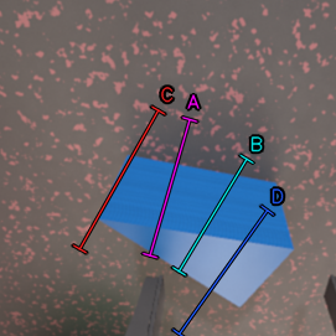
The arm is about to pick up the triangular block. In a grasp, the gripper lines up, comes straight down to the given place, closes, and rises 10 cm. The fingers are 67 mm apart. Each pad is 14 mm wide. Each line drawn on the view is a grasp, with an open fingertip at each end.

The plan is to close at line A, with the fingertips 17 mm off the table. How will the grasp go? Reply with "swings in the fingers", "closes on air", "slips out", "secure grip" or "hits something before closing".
secure grip
